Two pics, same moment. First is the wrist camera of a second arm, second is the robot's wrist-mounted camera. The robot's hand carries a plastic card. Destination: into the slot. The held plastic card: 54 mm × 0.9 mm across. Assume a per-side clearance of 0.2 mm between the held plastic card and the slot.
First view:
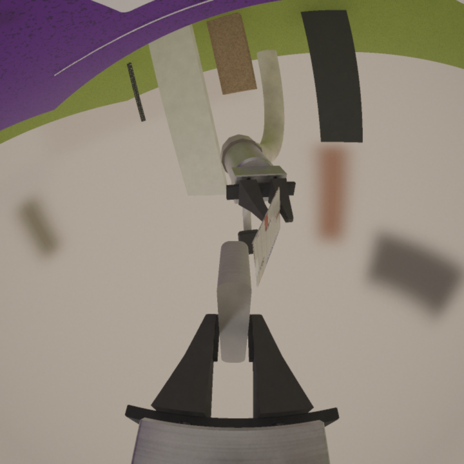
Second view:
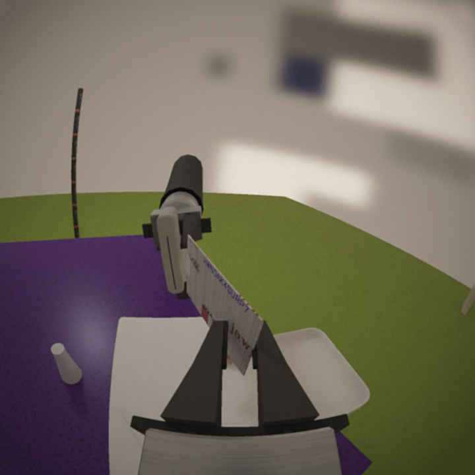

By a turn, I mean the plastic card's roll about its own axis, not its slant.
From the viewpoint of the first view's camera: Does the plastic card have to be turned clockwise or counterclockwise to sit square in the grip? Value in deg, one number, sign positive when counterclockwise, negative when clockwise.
-10

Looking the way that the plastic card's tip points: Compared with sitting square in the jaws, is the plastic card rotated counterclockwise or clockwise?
clockwise

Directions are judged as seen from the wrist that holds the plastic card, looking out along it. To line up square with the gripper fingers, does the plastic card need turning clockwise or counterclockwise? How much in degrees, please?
counterclockwise, 10 degrees

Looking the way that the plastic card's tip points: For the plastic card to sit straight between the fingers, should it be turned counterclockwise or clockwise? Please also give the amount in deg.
counterclockwise, 10 degrees
